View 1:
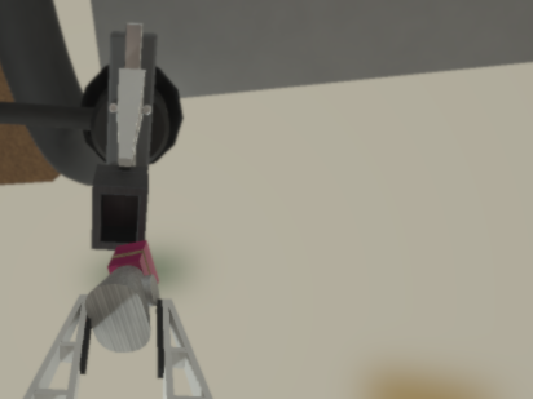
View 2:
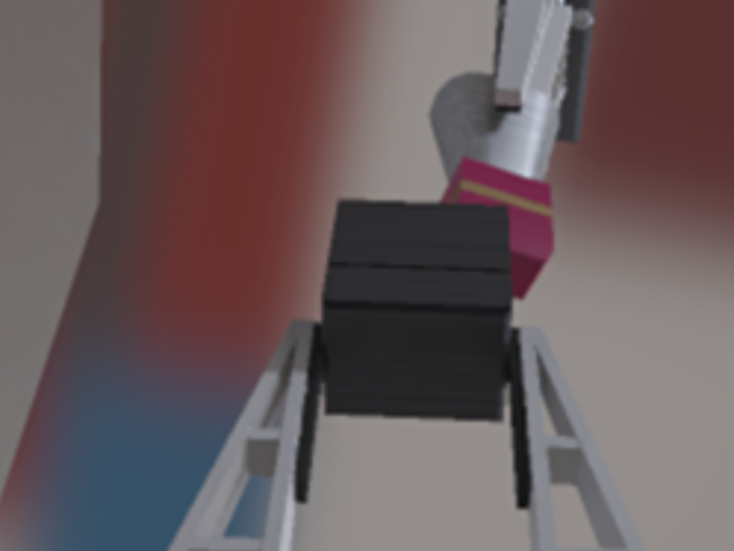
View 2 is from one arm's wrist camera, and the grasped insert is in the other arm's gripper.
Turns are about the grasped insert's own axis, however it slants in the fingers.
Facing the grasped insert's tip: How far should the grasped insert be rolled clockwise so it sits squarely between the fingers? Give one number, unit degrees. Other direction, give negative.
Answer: -19

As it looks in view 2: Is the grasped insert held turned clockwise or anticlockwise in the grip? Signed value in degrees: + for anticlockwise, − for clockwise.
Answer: -19

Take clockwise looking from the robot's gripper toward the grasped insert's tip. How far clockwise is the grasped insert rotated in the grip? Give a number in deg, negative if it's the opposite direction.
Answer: -19

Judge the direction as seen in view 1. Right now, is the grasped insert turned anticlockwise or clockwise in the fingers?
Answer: Anticlockwise
